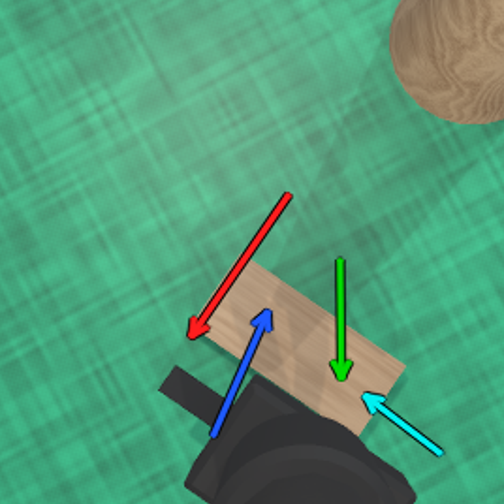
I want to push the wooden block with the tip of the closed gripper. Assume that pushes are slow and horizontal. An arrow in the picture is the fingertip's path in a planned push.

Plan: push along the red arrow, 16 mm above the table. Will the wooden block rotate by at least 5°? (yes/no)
yes
